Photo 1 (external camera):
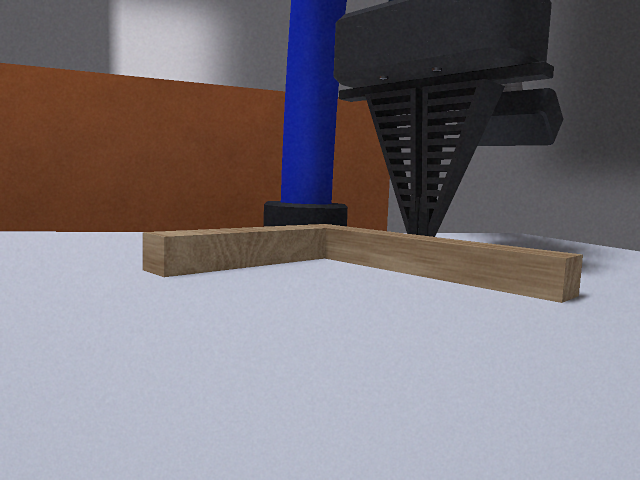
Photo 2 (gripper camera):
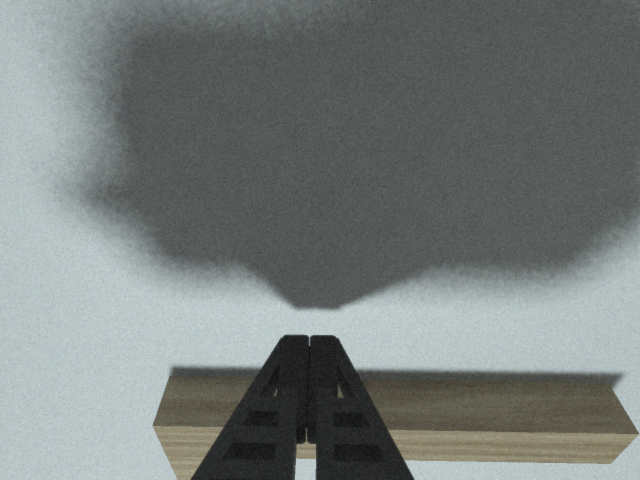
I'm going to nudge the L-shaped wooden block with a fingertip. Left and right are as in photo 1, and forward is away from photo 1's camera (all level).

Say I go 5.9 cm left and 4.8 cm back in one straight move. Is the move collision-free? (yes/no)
no
